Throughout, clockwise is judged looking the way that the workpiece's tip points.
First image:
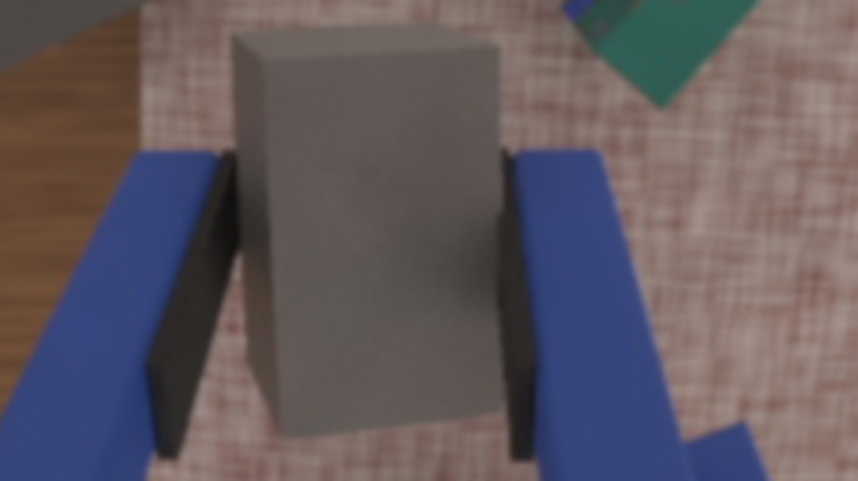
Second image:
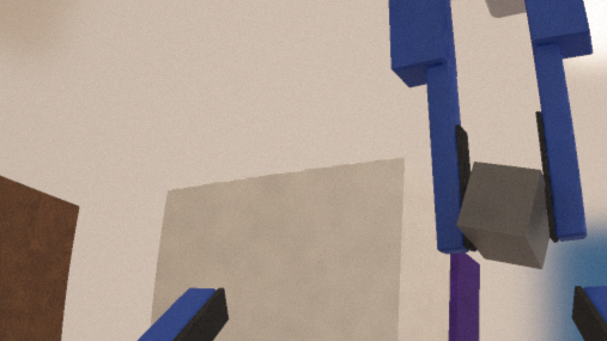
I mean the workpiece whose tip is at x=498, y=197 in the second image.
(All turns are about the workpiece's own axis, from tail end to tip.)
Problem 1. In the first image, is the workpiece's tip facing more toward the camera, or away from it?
Away
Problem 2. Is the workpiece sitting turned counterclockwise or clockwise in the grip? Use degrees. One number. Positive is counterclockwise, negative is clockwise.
16
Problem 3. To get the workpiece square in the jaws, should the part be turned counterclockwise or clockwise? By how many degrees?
Clockwise, 16°
